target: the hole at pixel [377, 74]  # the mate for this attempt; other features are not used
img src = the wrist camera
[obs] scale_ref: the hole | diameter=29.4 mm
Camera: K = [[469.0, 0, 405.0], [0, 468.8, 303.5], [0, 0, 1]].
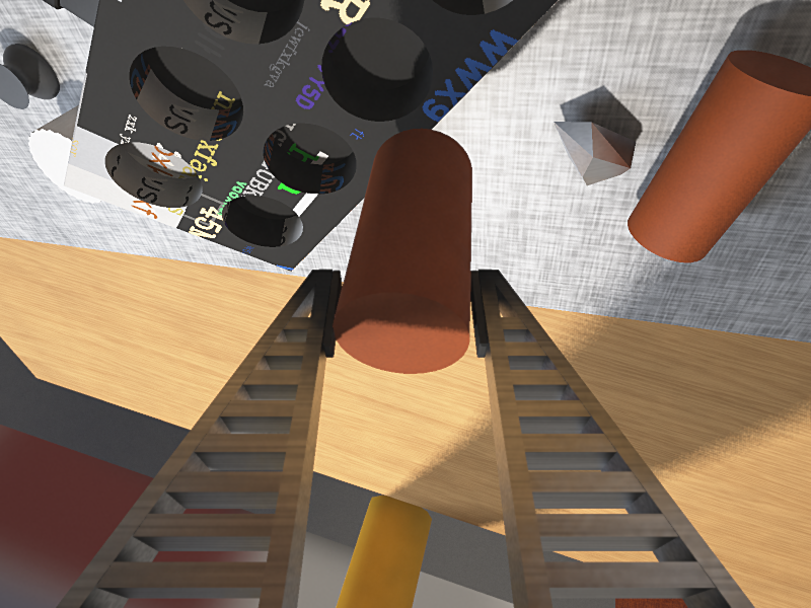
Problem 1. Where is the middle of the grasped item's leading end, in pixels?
[422, 174]

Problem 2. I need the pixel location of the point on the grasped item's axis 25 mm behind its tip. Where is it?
[414, 235]

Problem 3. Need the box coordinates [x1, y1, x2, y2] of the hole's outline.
[321, 17, 432, 121]

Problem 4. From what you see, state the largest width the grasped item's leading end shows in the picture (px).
100 px

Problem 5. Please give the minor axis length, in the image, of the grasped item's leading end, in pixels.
85 px

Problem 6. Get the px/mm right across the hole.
3.8

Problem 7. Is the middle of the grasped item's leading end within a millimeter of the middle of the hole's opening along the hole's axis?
No

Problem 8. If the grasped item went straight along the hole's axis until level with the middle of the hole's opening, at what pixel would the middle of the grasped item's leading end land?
[421, 130]

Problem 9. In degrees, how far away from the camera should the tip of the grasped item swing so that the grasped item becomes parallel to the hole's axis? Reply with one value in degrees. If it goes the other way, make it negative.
-9

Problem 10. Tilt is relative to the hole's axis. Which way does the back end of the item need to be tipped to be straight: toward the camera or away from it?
The back end needs to be tipped away from the camera.

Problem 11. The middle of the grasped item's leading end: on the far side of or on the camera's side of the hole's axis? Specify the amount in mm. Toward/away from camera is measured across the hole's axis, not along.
Far side, 17.5 mm

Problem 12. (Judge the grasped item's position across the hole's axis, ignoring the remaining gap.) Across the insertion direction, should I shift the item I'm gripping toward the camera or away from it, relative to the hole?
I should shift it toward the camera.

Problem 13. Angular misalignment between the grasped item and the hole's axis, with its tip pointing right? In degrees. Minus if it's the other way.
6

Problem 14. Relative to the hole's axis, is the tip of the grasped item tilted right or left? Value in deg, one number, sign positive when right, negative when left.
6

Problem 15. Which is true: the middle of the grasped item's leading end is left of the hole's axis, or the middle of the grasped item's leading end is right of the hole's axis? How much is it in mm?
Right, 12.3 mm
